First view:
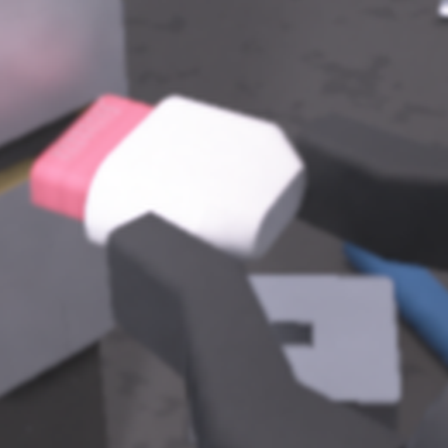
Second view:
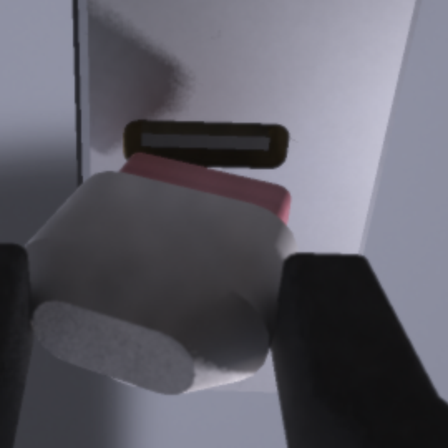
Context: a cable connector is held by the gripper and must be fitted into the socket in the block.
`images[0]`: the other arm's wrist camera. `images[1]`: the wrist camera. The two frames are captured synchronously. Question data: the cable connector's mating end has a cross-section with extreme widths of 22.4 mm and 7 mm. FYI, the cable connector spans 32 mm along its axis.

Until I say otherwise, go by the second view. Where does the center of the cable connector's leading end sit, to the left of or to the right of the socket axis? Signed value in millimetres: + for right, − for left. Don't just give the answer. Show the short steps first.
Leading end at (206, 190), socket at (205, 144)
Gap along the axis ≈ 6.7 mm
Pushed straight in, it lands at (203, 160)
Its miss has a component of 3.1 px left
Scale that way ≈ 7.14 px/mm
Offset = 3.1 / 7.14 = 0.4 mm
=> -0.4
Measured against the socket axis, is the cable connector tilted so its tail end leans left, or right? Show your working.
Leading end at (206, 190)
30 mm back along its center line: (116, 337)
If it were straight, that would be at (223, 377)
The difference has a component of 102.5 px left
At about 10.18 px/mm, that's 102.5 / 10.18 = 10.1 mm
Its tail end leans asin(10.1 / 30) = 20° that way, so its leading end points right
=> Left
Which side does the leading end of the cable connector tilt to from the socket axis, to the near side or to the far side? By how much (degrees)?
Far side, 9°
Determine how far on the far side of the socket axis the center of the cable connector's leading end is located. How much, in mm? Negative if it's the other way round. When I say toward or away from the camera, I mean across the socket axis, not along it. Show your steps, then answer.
The second view: leading end at (206, 190), socket at (205, 144)
The first view: leading end at (71, 148), socket at (43, 148)
Let g be the gap along the axis, d the offset away from the second view's camera, and s the offset to the right in the second view
s ≈ -0.4 mm
In the second view it looks 6.0 mm out along the axis: 0.56 g + 0.83 d = 6.0
In the first view it looks 3.5 mm out along the axis: 0.71 g - 0.56 d - 0.42 s = 3.5
Solving: g = 6.8 mm, d = 2.7 mm
=> +2.7
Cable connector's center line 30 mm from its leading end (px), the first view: (269, 209)
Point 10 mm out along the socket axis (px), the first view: (87, 173)
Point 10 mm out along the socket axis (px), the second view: (209, 188)
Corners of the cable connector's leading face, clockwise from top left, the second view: (130, 149), (293, 186), (286, 232), (128, 192)
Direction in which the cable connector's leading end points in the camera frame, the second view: [0.37, -0.38, 0.85]
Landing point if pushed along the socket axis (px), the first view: (42, 132)
